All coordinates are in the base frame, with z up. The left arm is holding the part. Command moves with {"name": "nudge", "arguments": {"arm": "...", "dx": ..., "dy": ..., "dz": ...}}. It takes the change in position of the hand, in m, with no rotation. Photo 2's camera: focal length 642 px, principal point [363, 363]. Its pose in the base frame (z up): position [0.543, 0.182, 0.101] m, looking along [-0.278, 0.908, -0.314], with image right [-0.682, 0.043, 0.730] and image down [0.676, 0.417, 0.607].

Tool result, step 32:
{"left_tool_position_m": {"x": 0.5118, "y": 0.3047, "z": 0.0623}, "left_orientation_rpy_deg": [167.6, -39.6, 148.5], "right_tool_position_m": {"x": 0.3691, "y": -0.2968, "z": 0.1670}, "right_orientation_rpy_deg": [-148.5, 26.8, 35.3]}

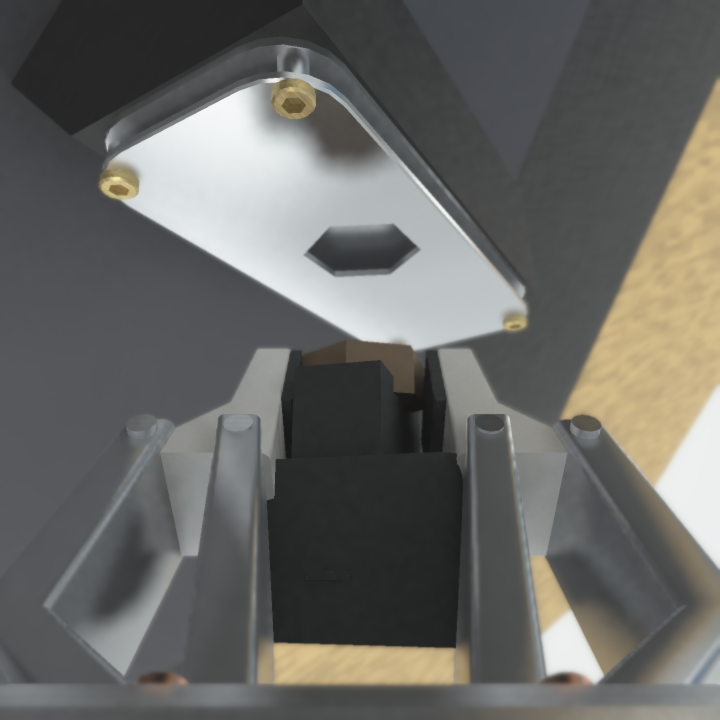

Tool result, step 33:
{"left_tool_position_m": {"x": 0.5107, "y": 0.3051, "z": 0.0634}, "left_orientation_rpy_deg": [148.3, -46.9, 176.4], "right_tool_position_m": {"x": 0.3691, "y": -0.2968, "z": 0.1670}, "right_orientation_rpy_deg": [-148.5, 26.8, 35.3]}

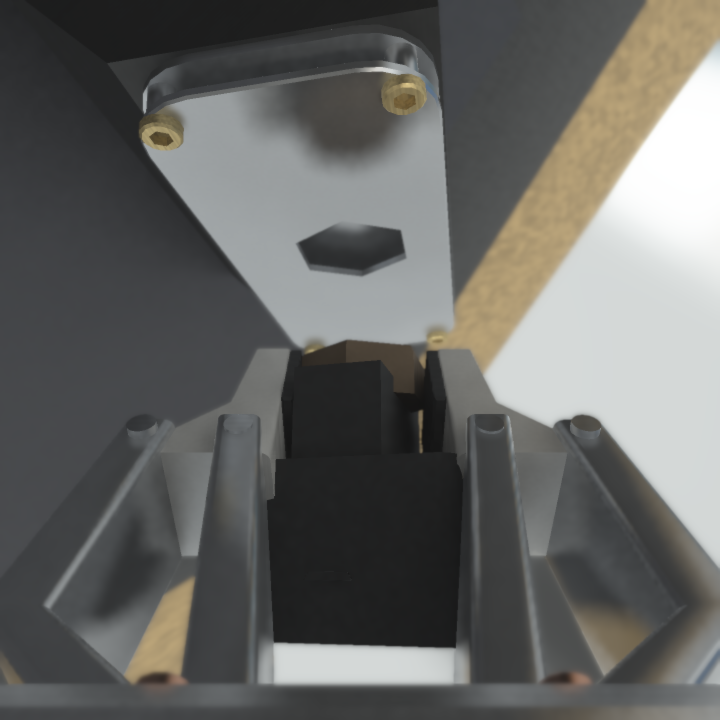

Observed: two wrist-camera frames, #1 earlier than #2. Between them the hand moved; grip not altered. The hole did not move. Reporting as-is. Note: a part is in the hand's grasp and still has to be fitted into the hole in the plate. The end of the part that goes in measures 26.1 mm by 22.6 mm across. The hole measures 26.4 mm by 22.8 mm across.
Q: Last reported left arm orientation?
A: [148.3, -46.9, 176.4]

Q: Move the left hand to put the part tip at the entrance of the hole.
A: {"name": "nudge", "arguments": {"arm": "left", "dx": -0.0183, "dy": 0.0017, "dz": -0.0207}}
